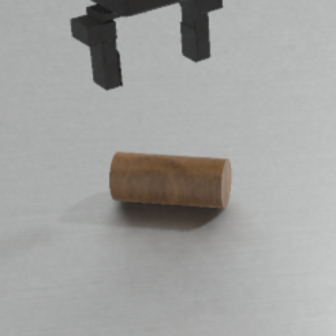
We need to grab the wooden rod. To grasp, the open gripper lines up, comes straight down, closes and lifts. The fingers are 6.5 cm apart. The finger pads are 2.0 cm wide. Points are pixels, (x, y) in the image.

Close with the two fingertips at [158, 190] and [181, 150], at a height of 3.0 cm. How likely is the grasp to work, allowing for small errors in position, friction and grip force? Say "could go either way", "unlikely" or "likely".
could go either way
